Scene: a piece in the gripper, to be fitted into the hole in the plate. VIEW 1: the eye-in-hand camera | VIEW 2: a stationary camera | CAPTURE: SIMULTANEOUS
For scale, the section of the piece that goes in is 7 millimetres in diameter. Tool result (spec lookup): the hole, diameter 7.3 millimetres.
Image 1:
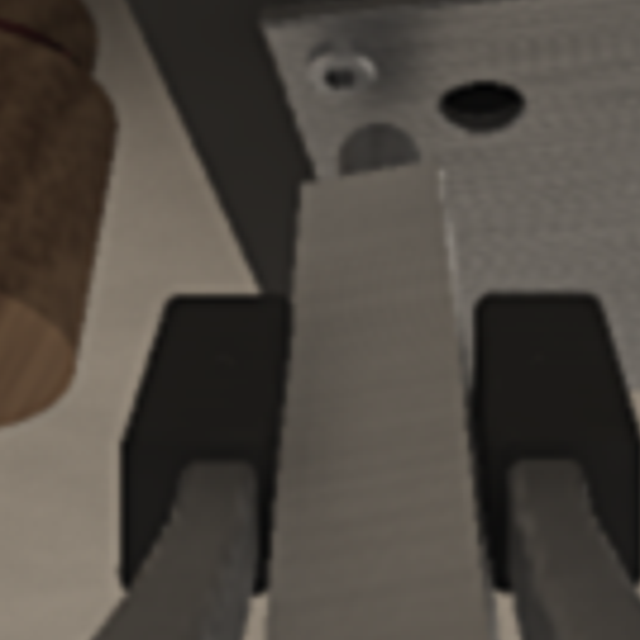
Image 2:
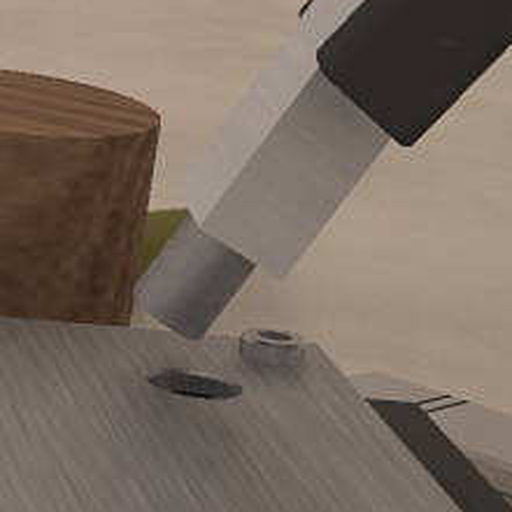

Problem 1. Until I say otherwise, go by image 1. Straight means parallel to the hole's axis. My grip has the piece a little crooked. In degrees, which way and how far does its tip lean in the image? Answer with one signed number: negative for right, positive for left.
2°

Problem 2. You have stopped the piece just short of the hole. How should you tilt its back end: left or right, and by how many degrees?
Left, 2°

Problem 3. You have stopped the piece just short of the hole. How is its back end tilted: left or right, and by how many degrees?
Right, 2°

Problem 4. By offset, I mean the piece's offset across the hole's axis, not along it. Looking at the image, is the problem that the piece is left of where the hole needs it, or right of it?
It's left of it.

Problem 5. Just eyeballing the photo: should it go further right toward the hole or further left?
It should go further right.

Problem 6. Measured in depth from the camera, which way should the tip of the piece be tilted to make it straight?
Toward the camera

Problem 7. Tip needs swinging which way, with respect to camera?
Toward the camera.

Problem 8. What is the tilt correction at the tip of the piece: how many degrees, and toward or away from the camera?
28° toward the camera

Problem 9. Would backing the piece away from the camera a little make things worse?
Yes

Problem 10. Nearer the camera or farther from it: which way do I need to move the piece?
Nearer the camera.
